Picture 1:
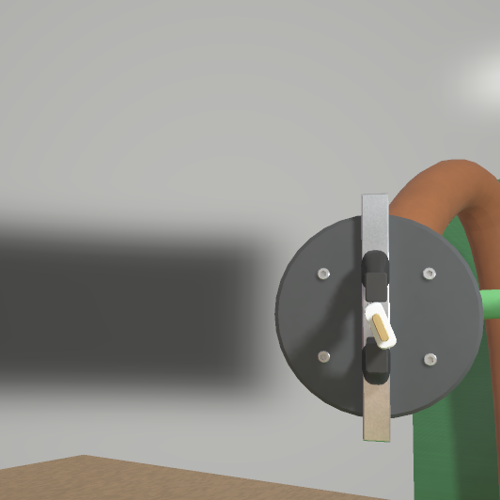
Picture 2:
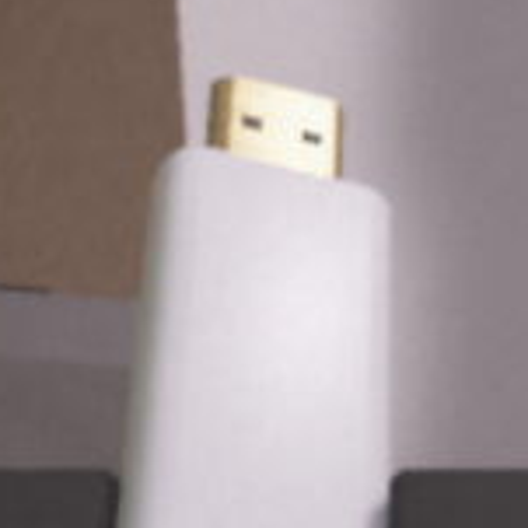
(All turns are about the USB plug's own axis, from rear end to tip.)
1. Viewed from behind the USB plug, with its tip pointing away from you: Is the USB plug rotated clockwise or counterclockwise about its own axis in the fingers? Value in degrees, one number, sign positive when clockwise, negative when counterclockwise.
22
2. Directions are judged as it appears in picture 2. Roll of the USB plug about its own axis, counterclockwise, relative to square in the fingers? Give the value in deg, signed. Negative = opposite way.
-22
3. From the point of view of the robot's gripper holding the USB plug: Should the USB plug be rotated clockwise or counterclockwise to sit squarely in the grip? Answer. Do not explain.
Counterclockwise
